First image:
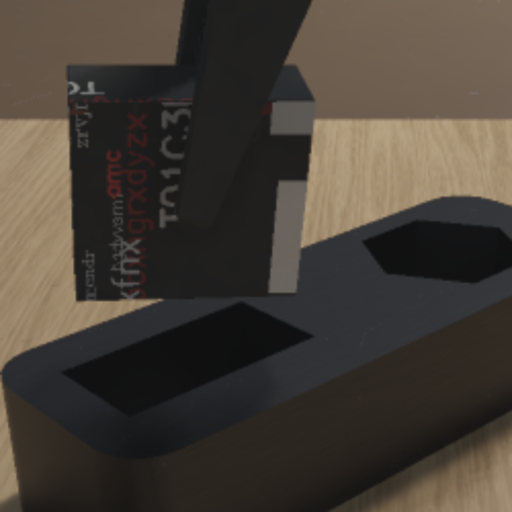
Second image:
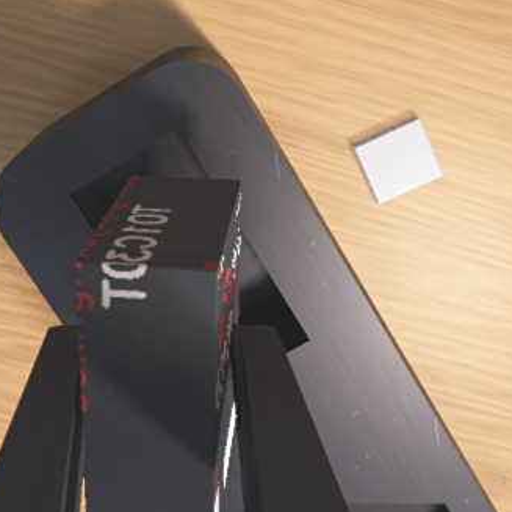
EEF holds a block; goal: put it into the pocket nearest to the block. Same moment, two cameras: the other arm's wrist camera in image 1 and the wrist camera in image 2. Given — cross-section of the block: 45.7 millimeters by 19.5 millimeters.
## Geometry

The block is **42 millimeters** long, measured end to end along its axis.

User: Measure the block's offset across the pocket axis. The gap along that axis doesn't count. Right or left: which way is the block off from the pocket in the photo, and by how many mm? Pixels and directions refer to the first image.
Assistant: Left, 0.9 mm

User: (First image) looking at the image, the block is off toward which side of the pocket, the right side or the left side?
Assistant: the left side

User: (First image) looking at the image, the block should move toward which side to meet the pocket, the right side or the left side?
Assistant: the right side

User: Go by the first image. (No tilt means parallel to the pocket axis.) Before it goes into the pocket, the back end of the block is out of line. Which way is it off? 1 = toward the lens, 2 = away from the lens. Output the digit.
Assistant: 1

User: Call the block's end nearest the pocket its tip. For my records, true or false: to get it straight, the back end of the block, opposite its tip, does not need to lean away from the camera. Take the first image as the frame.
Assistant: False

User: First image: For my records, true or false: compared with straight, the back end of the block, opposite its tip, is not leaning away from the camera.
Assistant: True

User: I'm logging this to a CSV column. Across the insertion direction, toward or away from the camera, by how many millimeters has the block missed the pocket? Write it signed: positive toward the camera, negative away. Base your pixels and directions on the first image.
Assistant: 0.8

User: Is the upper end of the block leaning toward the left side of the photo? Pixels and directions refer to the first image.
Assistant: No

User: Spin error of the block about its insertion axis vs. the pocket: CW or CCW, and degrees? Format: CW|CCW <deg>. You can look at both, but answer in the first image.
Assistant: CW 32
